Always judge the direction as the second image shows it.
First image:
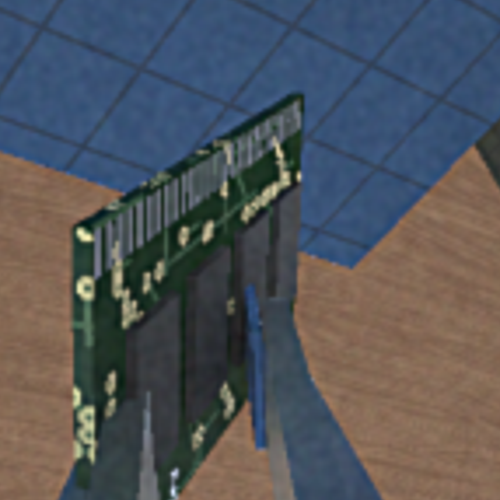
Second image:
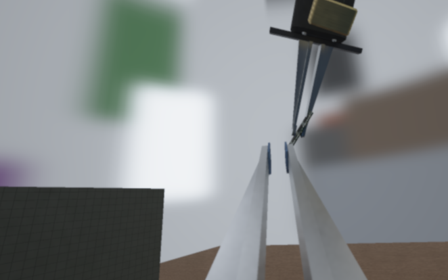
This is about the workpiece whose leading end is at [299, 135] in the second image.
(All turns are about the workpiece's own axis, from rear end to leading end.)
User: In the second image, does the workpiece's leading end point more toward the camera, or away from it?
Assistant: toward

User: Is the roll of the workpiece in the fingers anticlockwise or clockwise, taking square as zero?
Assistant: clockwise

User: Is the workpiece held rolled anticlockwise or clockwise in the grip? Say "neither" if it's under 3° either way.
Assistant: clockwise
